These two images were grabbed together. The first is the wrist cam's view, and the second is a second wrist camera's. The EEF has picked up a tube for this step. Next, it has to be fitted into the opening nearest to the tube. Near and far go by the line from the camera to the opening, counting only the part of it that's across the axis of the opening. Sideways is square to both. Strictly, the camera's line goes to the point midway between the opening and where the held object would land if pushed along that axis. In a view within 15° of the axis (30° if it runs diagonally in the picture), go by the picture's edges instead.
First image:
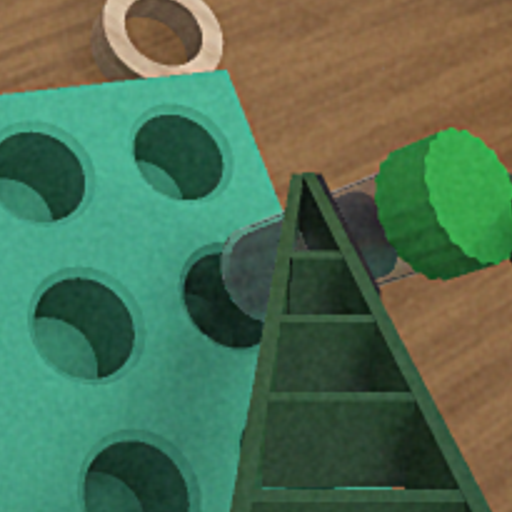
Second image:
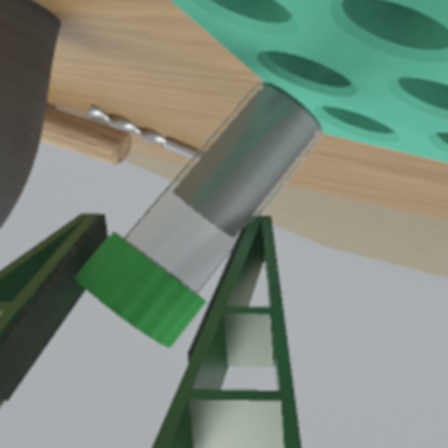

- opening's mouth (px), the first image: (234, 296)
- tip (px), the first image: (253, 275)
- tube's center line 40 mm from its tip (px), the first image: (450, 203)
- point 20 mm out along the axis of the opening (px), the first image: (288, 248)
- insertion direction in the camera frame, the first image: [-0.29, 0.50, 0.82]
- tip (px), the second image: (292, 106)
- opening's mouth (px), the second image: (306, 74)
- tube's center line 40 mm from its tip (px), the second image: (140, 291)
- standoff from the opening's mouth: 6 mm
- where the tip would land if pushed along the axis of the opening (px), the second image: (304, 75)
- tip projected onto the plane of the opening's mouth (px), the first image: (237, 289)
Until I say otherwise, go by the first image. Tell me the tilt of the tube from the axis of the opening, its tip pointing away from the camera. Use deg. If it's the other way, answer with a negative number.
-9
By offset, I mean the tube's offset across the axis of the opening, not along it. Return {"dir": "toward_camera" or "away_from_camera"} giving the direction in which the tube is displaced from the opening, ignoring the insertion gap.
{"dir": "away_from_camera"}
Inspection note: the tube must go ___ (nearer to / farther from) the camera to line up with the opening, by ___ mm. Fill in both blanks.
Nearer to, 1 mm
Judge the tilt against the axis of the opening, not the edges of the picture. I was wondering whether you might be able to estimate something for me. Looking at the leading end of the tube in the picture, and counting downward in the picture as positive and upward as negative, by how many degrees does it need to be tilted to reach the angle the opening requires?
+15°
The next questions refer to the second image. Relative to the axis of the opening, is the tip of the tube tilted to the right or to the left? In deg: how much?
right, 18°
